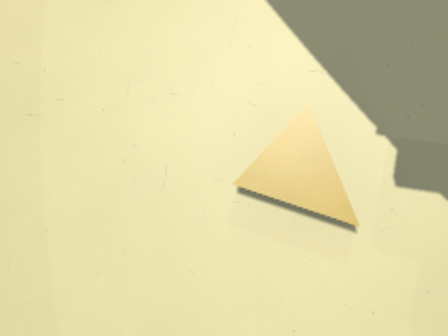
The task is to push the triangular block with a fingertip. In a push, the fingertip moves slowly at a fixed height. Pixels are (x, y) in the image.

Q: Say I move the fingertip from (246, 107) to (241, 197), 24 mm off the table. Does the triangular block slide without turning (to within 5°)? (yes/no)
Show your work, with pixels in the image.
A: In the image, it goes mostly down.
The center of mass is at (300, 171).
The push's line passes left of the center of mass.
Pushing down, left of the center of mass, turns it counterclockwise.
Answer: no
